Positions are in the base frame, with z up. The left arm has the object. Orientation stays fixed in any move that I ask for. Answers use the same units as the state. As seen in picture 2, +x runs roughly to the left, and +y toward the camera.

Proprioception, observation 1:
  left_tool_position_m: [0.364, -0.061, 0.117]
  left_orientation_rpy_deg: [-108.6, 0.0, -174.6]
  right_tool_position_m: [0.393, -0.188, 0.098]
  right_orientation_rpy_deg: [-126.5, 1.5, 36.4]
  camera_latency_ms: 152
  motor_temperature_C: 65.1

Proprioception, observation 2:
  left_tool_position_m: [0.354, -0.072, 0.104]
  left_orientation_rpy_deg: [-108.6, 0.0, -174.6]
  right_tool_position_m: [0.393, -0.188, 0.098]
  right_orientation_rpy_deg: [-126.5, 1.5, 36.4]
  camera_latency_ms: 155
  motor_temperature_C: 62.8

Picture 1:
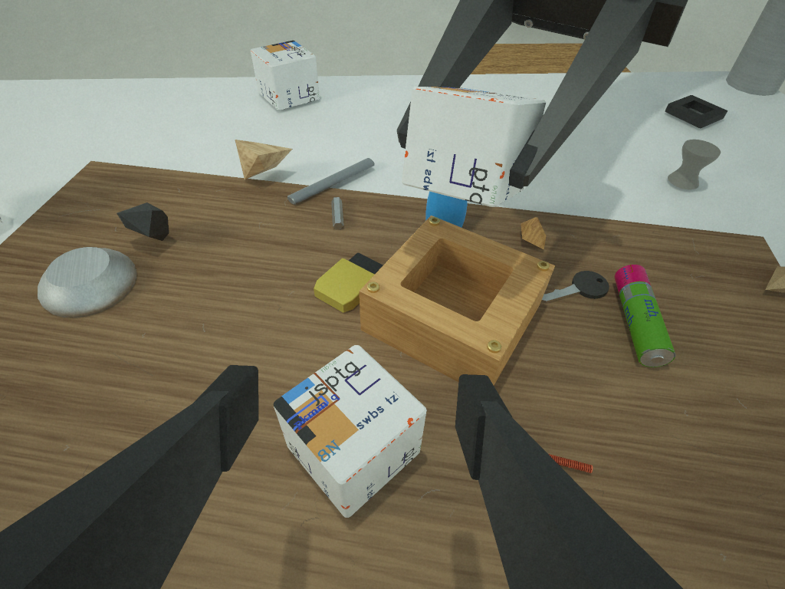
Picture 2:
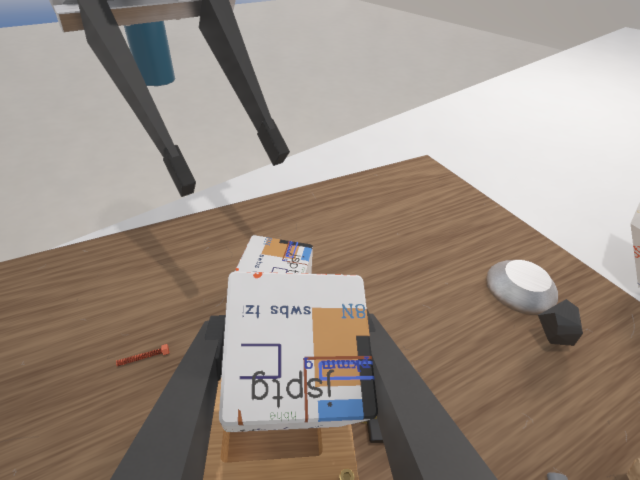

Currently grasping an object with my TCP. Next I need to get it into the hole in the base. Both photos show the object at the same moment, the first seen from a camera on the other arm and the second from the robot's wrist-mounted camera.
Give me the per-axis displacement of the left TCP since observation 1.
[-0.010, -0.011, -0.013]
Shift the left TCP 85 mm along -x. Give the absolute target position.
[0.269, -0.072, 0.104]
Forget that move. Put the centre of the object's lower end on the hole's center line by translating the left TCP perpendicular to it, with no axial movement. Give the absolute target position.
[0.361, -0.078, 0.104]
